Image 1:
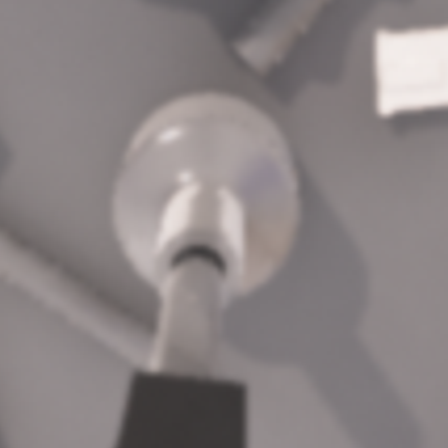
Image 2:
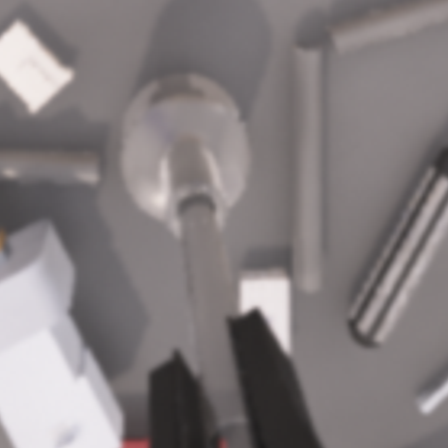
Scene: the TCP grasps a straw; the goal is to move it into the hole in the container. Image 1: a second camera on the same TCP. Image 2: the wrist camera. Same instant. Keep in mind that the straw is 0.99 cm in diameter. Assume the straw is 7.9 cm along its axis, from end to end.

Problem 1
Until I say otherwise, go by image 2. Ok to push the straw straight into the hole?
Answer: Yes. It's lined up and straight, so guide it straight in.
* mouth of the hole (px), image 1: (197, 272)
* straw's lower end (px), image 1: (195, 286)
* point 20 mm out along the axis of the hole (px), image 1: (192, 313)
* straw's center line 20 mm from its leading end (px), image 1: (189, 330)
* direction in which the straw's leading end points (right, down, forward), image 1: [0.01, -0.46, 0.89]
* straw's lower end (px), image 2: (198, 224)
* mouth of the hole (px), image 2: (195, 211)
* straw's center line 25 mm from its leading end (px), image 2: (206, 274)
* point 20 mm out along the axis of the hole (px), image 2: (202, 248)
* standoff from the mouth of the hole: 7.2 mm
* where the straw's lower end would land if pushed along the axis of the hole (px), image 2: (195, 211)
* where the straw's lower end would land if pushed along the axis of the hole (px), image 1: (197, 272)
